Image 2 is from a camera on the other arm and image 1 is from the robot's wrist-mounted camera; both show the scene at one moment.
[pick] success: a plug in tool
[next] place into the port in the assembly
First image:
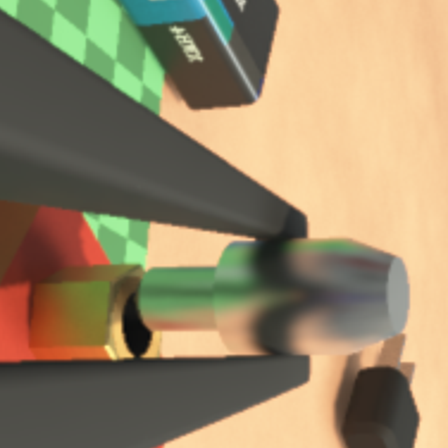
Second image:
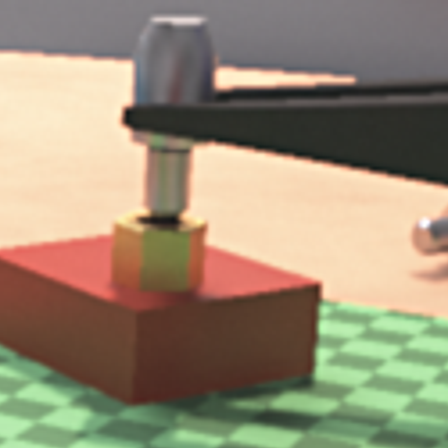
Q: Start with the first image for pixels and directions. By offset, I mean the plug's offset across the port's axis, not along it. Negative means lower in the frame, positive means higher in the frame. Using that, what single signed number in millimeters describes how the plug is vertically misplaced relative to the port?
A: +3.6 mm

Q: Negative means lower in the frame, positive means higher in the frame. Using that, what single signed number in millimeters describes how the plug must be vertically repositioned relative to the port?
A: -3.6 mm

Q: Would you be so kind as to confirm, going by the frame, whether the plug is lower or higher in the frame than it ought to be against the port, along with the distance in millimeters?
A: Higher, 3.6 mm

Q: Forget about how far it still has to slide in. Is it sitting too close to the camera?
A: Yes

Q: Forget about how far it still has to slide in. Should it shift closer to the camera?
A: No

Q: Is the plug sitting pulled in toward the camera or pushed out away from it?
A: Pulled in toward the camera, 1.4 mm.
